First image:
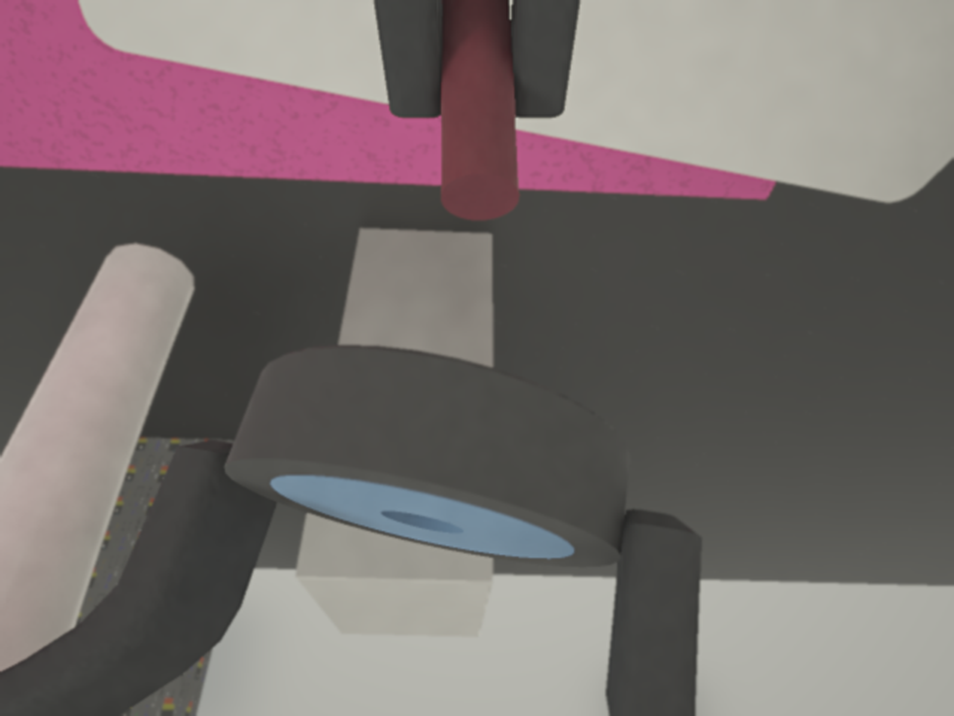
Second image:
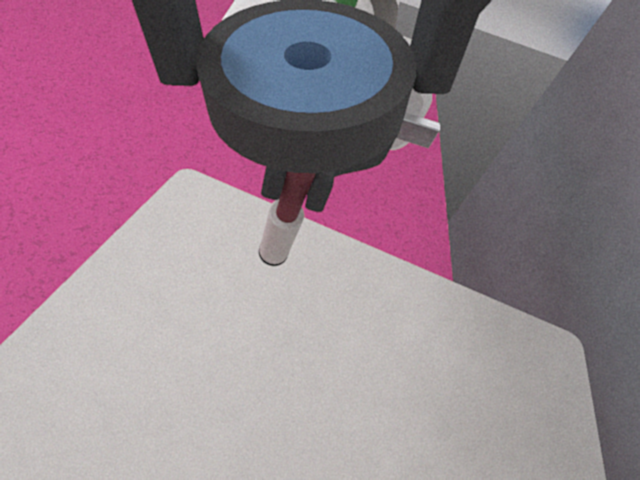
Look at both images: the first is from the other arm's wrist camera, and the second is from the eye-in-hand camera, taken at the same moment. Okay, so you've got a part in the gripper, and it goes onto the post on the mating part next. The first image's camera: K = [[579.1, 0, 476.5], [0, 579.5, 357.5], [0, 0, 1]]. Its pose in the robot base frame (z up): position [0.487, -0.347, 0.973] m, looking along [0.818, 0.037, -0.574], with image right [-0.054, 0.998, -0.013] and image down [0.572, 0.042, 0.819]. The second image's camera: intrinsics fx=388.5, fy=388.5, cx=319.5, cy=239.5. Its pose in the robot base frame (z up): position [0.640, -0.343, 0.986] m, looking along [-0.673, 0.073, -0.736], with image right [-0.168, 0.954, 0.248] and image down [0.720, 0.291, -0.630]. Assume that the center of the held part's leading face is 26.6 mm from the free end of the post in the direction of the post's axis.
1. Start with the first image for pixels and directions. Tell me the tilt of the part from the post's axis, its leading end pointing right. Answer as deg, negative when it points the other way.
12
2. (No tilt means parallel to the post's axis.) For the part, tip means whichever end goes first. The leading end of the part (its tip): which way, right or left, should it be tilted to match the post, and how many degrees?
Left, 12°
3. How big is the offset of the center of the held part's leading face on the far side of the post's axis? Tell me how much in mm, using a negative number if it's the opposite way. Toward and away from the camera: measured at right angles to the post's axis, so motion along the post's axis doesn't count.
12.1
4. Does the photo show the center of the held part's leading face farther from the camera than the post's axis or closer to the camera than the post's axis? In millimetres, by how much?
farther, 12.1 mm
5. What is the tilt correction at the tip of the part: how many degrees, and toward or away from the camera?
5° toward the camera
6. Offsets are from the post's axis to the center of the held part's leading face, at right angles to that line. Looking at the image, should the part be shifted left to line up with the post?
No
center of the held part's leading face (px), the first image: (444, 428)
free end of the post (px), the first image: (480, 198)
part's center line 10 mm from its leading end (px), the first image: (426, 504)
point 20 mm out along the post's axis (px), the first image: (483, 347)
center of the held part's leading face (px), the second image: (306, 102)
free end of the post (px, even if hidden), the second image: (312, 140)
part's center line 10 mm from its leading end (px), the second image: (307, 64)
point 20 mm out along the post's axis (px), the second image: (328, 93)
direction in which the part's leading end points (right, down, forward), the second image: [-0.04, 0.53, 0.85]
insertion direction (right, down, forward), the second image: [-0.24, 0.40, 0.88]
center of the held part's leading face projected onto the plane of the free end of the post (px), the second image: (288, 165)
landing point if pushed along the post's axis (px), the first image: (445, 248)
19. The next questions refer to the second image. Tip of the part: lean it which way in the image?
Left
